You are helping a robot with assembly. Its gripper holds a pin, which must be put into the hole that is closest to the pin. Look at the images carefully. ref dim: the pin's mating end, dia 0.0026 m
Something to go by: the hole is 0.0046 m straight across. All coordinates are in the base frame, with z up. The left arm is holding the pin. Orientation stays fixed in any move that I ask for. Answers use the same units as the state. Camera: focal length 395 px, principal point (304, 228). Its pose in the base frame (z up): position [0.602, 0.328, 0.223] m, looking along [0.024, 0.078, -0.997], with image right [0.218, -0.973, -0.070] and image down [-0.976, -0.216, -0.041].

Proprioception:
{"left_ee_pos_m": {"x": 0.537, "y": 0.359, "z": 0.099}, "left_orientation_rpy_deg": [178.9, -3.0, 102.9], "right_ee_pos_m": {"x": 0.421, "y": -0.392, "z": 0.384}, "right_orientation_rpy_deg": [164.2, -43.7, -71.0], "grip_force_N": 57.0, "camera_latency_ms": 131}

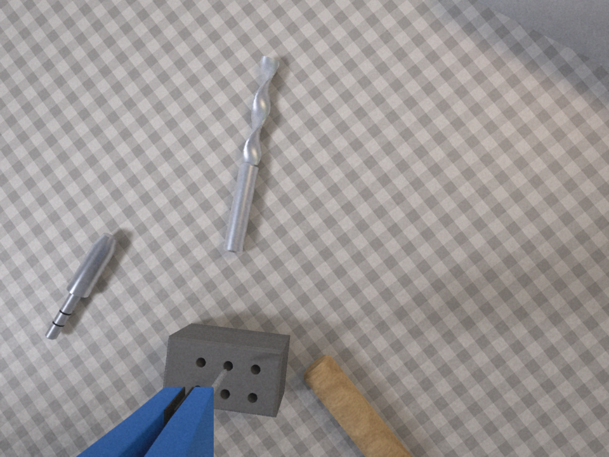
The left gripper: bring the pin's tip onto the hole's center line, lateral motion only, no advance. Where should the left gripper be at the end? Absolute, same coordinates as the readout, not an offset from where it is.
{"x": 0.535, "y": 0.360, "z": 0.099}
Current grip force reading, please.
57.0 N
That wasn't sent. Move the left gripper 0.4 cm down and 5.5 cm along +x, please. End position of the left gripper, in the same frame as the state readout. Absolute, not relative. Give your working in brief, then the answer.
Now at {"x": 0.537, "y": 0.359, "z": 0.099}
Move by {"x": 0.055, "y": 0.000, "z": -0.004}
x: 0.537 + 0.055 = 0.592
y: 0.359 + 0.000 = 0.359
z: 0.099 - 0.004 = 0.095
Answer: {"x": 0.592, "y": 0.359, "z": 0.095}
